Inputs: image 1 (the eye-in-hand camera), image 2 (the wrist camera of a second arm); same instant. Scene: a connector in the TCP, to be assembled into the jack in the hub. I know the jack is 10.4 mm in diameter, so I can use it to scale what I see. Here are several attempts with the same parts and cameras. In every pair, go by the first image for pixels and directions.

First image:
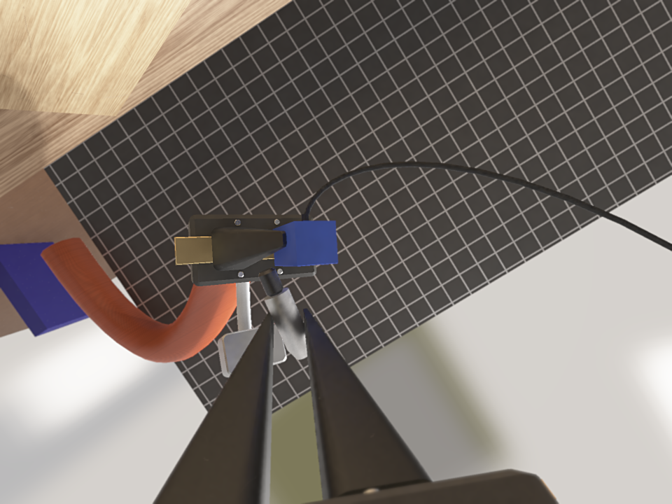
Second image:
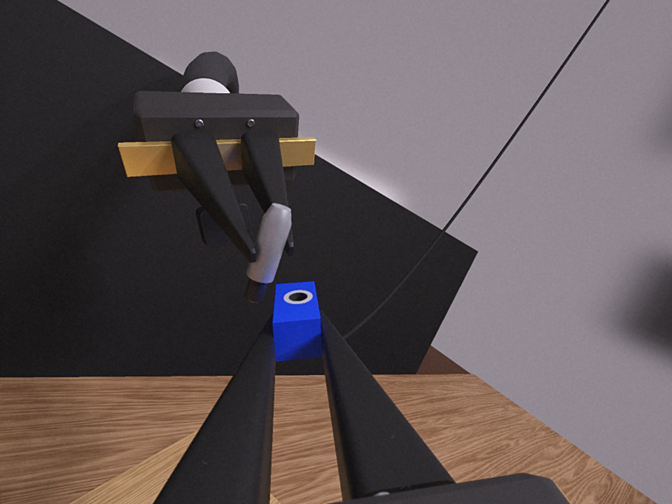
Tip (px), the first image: (265, 270)
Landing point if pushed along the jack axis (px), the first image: (265, 267)
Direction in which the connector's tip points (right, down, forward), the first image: [-0.38, -0.91, -0.15]

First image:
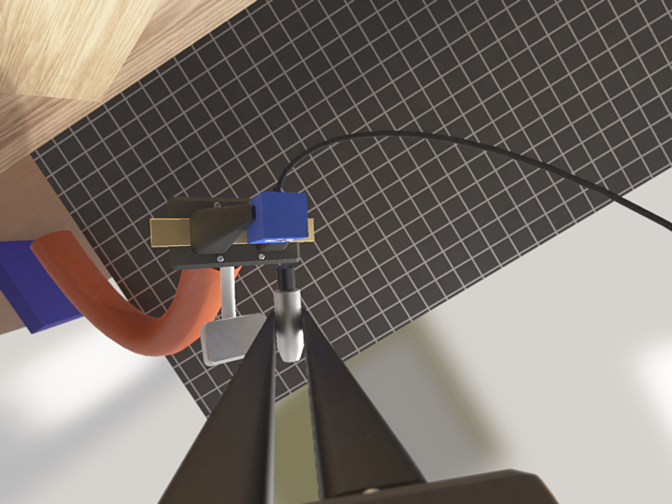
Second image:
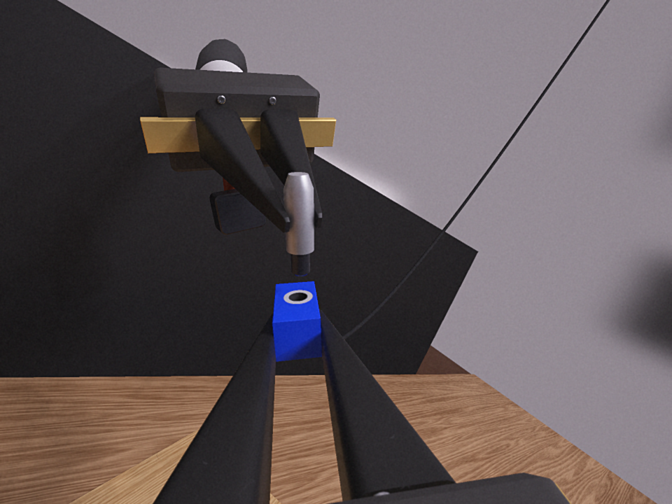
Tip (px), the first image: (285, 265)
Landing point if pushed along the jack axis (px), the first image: (283, 240)
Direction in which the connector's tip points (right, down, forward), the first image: [-0.05, -1.00, -0.07]
